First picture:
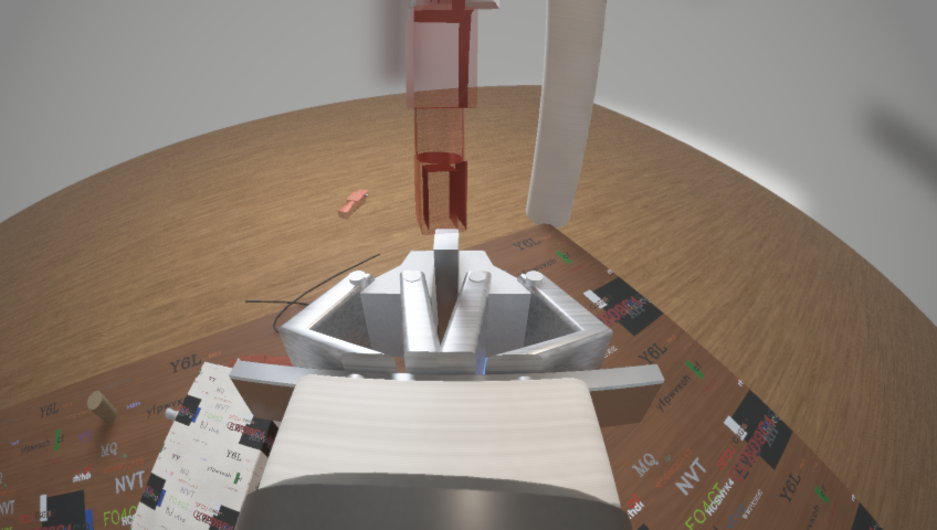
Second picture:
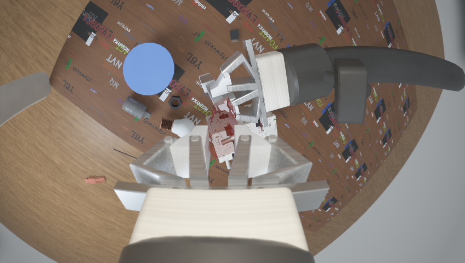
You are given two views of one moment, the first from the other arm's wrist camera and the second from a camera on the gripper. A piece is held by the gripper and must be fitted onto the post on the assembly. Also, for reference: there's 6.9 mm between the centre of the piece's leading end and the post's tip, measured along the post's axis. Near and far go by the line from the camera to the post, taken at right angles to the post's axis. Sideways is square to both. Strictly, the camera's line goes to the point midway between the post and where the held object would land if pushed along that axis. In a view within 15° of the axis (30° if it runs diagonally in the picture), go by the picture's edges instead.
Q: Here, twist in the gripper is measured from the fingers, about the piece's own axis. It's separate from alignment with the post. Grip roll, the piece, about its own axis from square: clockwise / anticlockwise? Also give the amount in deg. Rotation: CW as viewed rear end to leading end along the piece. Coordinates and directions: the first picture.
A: Anticlockwise, 27.7 deg

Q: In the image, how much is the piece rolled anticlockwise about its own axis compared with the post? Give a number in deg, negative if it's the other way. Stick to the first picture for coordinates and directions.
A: +13.6

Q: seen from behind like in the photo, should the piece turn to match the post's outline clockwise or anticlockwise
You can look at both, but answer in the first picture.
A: clockwise

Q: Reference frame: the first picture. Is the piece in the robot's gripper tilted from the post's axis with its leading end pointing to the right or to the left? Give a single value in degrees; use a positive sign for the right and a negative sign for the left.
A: -1.2

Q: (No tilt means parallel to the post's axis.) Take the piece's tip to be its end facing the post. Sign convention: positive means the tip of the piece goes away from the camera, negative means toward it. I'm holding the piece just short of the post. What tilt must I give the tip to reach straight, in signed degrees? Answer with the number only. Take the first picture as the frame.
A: 13.4

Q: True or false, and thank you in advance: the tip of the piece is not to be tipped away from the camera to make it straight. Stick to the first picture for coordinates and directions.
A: False

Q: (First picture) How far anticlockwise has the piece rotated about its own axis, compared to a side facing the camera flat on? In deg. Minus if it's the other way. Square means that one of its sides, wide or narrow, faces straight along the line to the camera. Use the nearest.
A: +10.0

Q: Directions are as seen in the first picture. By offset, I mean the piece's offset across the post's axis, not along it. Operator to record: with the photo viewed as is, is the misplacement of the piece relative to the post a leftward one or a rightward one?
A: Leftward

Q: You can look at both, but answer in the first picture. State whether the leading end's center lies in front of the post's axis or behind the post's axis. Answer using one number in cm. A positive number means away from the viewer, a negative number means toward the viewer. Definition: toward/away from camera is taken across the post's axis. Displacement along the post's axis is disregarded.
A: -0.30

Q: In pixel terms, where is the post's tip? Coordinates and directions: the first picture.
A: [446, 238]

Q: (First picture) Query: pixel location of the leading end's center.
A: [439, 224]

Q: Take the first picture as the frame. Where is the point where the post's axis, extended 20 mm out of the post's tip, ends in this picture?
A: [444, 175]

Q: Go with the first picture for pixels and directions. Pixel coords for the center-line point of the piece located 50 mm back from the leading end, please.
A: [438, 33]

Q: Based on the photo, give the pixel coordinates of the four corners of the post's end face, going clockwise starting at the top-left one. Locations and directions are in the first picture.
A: [435, 228], [458, 228], [458, 249], [433, 249]

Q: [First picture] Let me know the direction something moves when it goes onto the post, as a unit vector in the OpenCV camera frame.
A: [0.00, 0.78, 0.62]

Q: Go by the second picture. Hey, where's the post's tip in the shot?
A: [218, 102]

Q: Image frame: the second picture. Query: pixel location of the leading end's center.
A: [223, 104]

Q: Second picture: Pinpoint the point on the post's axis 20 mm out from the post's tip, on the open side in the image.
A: [222, 109]

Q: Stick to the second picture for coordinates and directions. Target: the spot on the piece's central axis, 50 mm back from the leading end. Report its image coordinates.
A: [222, 133]

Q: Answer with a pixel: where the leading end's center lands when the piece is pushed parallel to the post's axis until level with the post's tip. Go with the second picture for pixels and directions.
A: [222, 102]

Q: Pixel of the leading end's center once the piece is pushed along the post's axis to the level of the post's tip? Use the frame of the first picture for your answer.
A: [440, 245]
